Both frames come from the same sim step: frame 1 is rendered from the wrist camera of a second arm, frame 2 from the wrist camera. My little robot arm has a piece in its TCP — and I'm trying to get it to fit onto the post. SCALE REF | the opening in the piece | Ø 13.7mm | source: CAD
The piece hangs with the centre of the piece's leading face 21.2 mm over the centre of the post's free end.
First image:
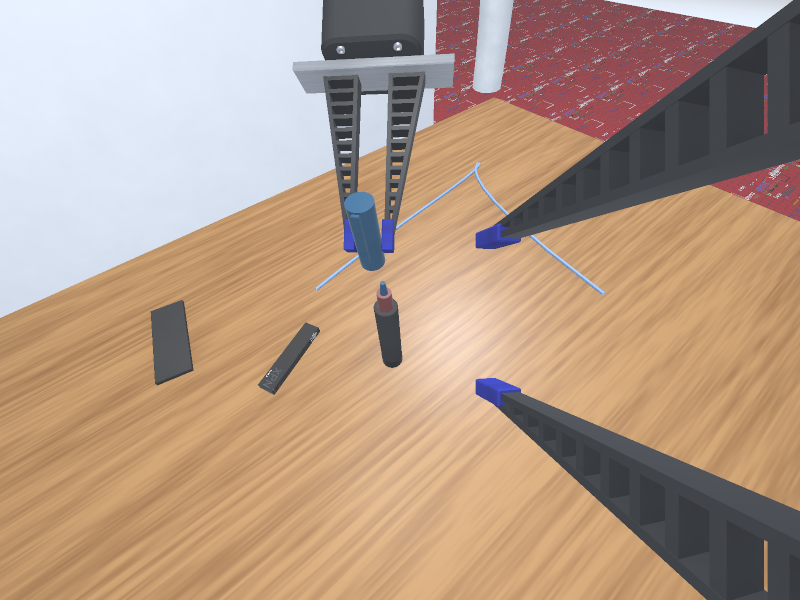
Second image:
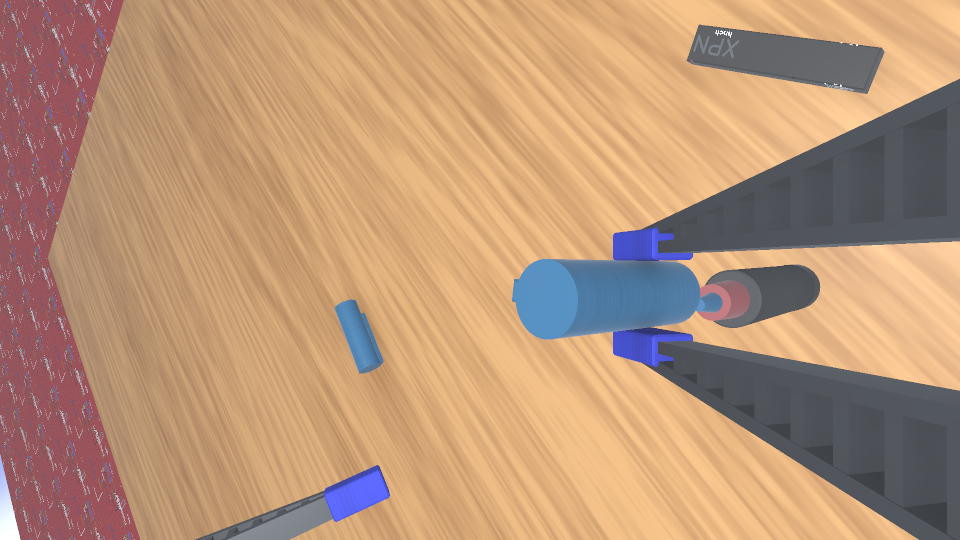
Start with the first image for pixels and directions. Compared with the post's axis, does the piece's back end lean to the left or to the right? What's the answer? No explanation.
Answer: left
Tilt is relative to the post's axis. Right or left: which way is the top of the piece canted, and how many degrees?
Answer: Left, 3 degrees
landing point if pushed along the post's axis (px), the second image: (700, 288)
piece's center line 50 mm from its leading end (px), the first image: (359, 204)
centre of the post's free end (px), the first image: (382, 282)
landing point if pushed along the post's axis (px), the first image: (376, 282)
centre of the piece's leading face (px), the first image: (373, 261)
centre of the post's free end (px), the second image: (698, 305)
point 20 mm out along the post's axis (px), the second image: (670, 310)
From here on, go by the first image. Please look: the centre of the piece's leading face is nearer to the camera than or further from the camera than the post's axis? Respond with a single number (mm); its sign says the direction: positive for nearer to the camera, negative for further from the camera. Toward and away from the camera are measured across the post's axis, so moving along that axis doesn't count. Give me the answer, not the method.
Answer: -1.6
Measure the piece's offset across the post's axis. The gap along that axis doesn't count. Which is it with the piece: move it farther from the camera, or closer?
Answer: Move it closer to the camera, 1.6 mm.
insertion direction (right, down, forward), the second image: [0.64, -0.03, 0.77]
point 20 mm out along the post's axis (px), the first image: (380, 263)
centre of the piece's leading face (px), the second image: (670, 292)
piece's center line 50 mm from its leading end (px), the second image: (549, 299)
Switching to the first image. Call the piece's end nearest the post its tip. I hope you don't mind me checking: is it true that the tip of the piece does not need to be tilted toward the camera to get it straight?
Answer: No
